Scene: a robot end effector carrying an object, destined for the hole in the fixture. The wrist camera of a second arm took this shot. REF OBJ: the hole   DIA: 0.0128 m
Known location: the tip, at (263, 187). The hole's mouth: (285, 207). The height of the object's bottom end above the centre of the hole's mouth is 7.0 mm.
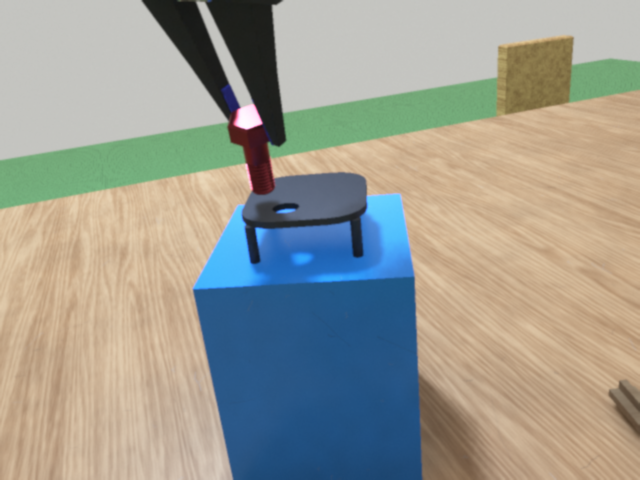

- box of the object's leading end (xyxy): [251, 180, 275, 195]
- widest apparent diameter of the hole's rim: 27 px
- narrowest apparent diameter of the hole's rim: 9 px
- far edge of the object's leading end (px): (262, 180)
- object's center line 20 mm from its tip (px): (256, 154)
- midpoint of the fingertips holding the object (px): (260, 137)
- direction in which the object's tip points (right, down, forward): [0.08, 0.71, 0.70]
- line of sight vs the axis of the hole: 70°
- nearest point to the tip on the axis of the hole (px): (283, 193)
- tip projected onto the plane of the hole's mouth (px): (265, 201)
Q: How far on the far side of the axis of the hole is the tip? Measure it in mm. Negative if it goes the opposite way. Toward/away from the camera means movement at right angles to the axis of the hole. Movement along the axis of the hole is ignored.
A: 12.6
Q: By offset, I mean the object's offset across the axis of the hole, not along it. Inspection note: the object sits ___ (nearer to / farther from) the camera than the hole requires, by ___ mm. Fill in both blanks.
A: Farther from, 12.6 mm
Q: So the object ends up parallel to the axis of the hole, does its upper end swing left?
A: no
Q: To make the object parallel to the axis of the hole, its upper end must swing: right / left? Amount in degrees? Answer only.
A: 2° right
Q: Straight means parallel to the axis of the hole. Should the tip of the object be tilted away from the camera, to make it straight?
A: No
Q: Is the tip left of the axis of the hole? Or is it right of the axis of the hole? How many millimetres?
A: 9.3 mm left
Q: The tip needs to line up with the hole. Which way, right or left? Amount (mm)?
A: 9.3 mm right
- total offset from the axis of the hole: 15.7 mm
